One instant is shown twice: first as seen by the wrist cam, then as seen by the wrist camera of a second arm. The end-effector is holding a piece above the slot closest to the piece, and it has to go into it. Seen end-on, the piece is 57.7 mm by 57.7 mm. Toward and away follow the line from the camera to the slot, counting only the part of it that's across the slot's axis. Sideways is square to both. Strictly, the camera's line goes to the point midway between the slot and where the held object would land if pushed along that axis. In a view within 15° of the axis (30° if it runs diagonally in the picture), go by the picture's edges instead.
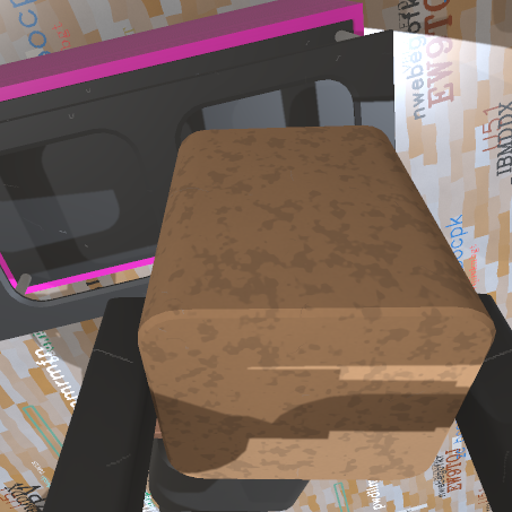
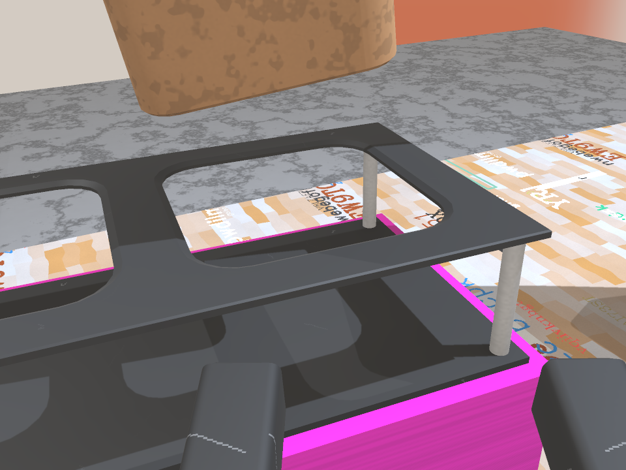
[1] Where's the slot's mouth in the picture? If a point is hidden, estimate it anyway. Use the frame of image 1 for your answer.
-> [276, 176]

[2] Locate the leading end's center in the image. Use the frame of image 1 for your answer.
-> [280, 212]

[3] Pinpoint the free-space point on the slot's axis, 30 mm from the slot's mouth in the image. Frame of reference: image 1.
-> [297, 214]

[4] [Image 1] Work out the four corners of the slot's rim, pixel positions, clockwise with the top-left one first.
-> [173, 115], [353, 73], [363, 227], [212, 263]

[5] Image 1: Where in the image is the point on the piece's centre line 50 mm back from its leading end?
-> [298, 354]

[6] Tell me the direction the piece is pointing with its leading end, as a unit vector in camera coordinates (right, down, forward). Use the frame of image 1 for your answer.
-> [0.03, -0.59, 0.81]

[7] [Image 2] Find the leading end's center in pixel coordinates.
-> [255, 47]

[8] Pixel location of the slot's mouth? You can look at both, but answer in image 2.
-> [293, 189]

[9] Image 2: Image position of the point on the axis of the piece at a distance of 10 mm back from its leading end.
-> [247, 7]

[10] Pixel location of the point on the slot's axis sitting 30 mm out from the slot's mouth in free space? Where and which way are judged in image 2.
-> [289, 78]

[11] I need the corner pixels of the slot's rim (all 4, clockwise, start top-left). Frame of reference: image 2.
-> [155, 167], [353, 137], [463, 216], [200, 272]

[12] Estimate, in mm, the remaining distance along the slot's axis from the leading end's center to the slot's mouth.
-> 37 mm

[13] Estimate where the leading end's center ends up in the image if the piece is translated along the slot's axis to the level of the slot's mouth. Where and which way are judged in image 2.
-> [265, 185]

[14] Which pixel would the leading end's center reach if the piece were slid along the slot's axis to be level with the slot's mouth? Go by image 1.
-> [258, 166]

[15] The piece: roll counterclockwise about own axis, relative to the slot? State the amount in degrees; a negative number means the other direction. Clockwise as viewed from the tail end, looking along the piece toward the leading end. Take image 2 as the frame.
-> -9

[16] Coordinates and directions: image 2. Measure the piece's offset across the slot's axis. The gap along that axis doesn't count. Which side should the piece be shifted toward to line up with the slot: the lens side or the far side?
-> the lens side

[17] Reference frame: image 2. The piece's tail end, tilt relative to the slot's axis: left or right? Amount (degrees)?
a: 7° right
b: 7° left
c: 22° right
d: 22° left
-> b

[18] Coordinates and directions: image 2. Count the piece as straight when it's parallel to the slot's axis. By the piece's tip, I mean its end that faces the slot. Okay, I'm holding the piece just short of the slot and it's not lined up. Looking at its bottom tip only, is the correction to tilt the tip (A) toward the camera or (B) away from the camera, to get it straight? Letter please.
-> A

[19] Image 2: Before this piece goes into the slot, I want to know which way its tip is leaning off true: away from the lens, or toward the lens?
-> Away from the lens

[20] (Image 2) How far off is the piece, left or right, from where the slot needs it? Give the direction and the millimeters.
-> 8 mm left

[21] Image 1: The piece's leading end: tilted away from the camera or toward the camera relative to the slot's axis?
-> toward

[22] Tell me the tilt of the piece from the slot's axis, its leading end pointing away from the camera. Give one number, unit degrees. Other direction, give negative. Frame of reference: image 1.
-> -4
